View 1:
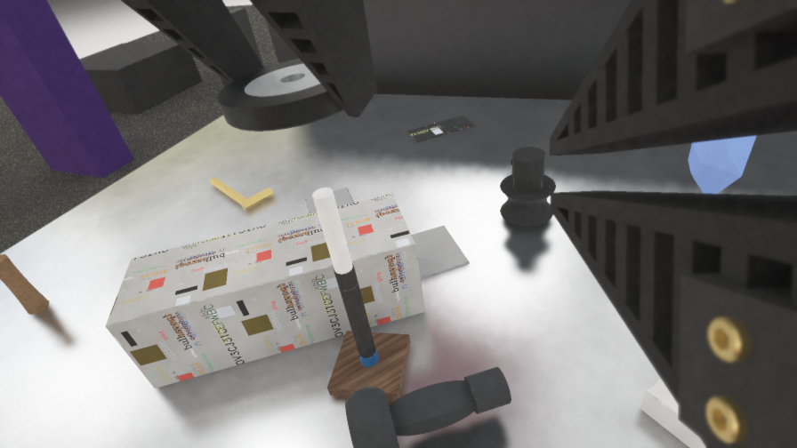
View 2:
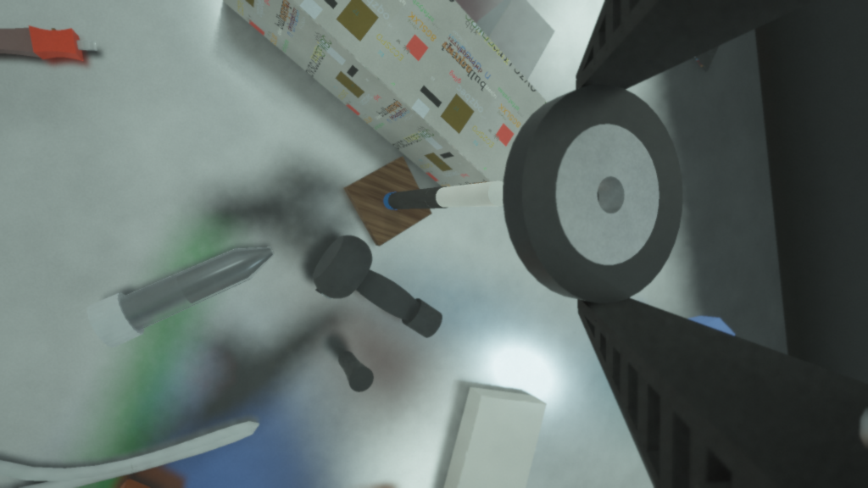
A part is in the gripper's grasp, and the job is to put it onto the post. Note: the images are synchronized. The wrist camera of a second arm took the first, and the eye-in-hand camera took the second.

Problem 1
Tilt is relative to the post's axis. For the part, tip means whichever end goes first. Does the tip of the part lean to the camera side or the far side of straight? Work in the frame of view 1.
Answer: It leans to the camera side, by 2°.
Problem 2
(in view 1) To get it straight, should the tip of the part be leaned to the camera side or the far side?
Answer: Lean it 2° to the far side.
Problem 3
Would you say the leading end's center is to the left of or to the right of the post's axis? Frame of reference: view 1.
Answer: right
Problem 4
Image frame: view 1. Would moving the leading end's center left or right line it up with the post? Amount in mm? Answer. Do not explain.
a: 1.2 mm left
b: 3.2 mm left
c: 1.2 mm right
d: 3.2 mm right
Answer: a
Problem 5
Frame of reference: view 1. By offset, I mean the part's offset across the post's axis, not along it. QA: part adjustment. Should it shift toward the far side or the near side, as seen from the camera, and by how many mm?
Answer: Far side, 2.7 mm
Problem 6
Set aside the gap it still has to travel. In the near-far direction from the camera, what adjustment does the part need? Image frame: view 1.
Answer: Move it farther from the camera.
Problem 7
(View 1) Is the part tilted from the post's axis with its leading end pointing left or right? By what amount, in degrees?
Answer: right, 1 degree
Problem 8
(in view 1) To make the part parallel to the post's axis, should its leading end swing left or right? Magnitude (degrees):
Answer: left, 1 degree
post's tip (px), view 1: (322, 193)
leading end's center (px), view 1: (299, 100)
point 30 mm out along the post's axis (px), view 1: (305, 134)
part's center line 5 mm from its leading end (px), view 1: (295, 88)
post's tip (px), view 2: (498, 193)
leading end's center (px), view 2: (586, 197)
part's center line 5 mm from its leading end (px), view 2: (599, 196)
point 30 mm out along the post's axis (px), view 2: (550, 189)
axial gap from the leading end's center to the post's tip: 45.7 mm
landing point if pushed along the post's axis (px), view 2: (497, 201)
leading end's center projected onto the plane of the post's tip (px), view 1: (326, 195)
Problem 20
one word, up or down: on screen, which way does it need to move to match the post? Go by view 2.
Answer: up
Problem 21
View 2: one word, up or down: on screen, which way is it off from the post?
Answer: down
